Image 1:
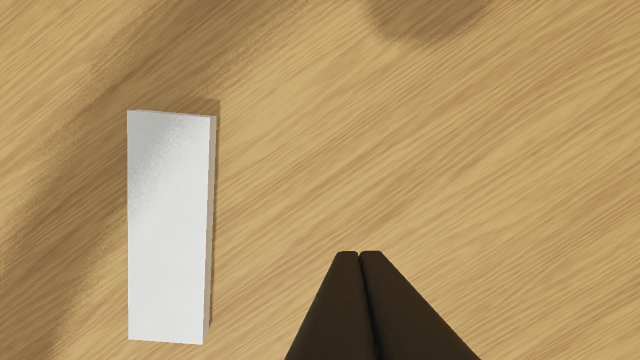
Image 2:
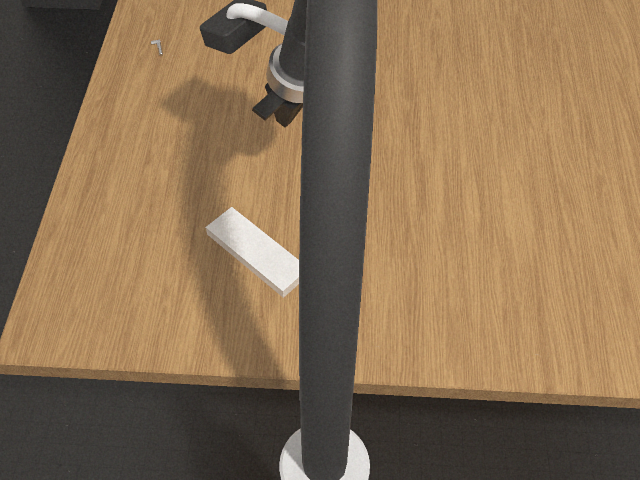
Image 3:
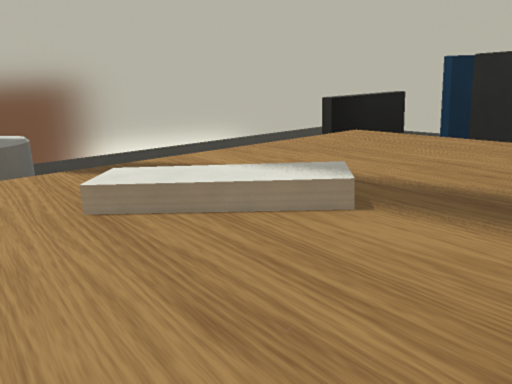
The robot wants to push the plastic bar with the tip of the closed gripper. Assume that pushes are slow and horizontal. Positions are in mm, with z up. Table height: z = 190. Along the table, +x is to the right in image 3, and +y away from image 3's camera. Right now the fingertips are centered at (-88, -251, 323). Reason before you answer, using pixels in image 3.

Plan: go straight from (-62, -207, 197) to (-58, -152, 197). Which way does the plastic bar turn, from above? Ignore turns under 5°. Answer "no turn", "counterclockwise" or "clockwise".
Center of mass: (221, 186)
Path: (344, 209) to (333, 180)
Looking along the push, its line passes 60 mm right of the center of mass.
Pushing on the right turns it counterclockwise.
Answer: counterclockwise
